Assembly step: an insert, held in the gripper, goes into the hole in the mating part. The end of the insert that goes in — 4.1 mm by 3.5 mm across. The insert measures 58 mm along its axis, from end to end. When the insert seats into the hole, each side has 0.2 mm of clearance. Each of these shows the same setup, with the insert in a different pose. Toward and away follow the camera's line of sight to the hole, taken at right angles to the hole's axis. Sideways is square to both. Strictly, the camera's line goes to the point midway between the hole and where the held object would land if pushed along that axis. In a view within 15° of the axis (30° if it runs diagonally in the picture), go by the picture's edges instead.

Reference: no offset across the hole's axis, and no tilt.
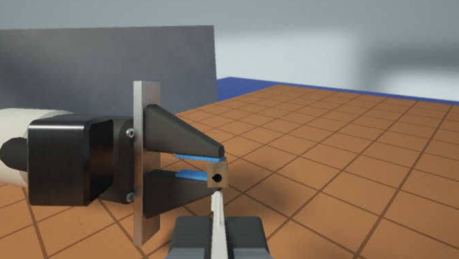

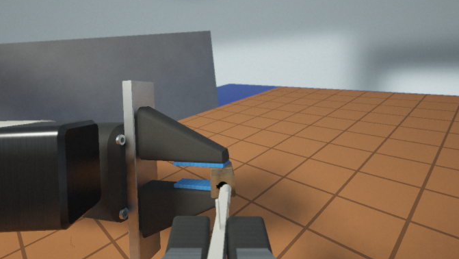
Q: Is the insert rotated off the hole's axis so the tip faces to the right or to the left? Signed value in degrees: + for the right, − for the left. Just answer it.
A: 6

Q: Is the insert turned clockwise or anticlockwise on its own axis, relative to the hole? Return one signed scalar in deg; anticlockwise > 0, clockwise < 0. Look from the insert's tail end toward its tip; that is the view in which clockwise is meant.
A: 0
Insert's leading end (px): (226, 188)
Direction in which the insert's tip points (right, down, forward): [0.09, -0.15, 0.98]

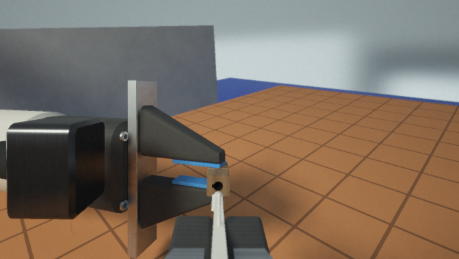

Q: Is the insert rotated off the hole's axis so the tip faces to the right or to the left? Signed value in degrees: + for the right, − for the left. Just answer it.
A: 0

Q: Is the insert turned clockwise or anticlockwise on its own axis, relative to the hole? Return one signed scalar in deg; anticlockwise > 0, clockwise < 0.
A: 0
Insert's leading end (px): (218, 195)
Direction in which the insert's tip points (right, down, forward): [0.00, -0.02, 1.00]

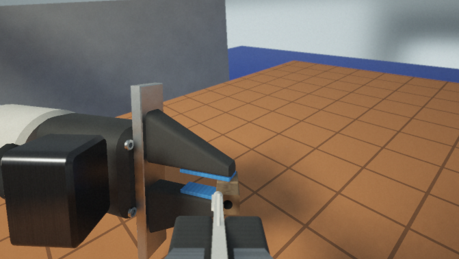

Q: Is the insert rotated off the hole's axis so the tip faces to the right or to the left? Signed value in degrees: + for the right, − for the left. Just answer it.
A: -2

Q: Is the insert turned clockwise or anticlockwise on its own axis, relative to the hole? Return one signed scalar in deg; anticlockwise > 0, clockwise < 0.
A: 0
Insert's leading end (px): (218, 195)
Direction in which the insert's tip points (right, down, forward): [0.00, -0.03, 1.00]

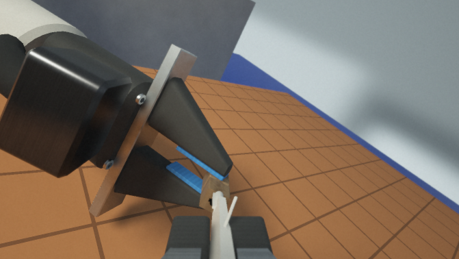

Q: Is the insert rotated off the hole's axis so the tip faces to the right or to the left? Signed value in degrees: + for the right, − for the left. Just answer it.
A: -1

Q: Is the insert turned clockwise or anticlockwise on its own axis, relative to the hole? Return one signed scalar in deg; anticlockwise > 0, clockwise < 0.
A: 8
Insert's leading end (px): (218, 195)
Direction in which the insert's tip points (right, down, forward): [0.00, -0.03, 1.00]

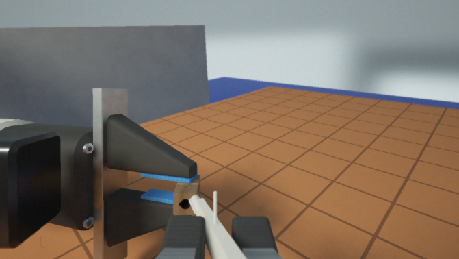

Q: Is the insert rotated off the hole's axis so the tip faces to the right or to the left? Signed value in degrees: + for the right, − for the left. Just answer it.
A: -13

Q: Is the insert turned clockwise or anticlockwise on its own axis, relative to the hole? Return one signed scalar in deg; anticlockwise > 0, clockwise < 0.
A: 0
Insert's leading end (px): (195, 199)
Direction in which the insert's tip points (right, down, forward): [-0.27, 0.02, 0.96]

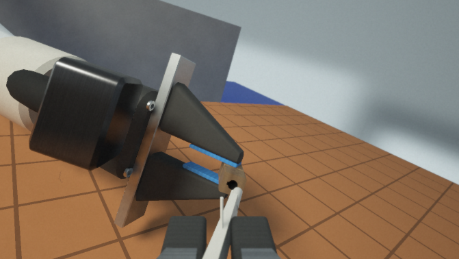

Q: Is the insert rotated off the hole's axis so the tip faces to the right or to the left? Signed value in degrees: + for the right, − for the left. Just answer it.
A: 14

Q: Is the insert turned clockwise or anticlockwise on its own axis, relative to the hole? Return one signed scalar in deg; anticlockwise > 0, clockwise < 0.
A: 19
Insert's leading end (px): (237, 191)
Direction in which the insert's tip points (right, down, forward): [0.22, -0.10, 0.97]

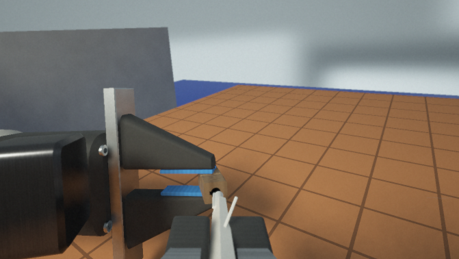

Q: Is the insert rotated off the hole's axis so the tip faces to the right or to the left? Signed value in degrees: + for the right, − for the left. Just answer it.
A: 10

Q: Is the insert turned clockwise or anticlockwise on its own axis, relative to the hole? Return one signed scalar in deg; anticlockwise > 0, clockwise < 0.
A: -24
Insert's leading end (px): (218, 195)
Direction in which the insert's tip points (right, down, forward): [0.00, -0.03, 1.00]
